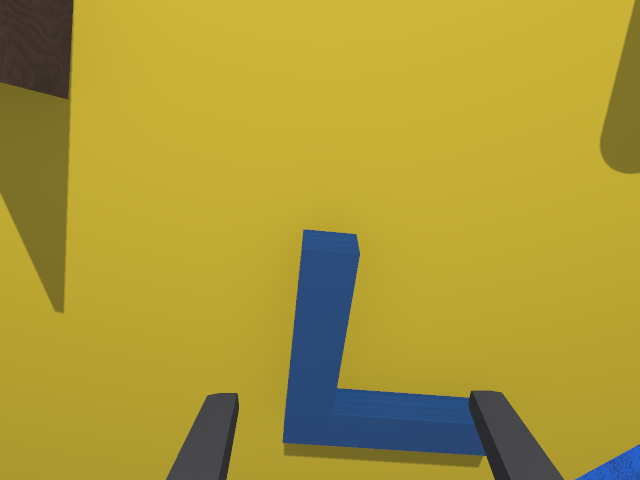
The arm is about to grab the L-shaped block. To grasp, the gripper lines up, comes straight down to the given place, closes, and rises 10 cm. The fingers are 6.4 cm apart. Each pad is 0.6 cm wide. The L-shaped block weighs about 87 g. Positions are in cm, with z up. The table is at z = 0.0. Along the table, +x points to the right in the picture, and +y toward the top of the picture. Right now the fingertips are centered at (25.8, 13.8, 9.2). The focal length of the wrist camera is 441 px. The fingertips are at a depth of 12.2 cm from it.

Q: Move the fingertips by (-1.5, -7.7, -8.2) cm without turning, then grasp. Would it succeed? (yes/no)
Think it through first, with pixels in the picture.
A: Open fingertips: (246, 383) and (368, 382)
Their height above the table: 1.0 cm
Way in: clear.
The fingers overlap it by 0.8 cm from their tips.
Width at the pads: 2.4 cm
Once gripped, the pads press on it about 5° from head-on.
Weight: about 87 g
Center of mass: (362, 382), 2.7 cm horizontally from the middle of where it's gripped
The pads can hold that.
Answer: yes

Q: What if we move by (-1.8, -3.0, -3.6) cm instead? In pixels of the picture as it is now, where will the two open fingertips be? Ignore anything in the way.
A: (212, 381) and (381, 379)

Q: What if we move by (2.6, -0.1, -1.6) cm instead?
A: (331, 361) and (536, 359)
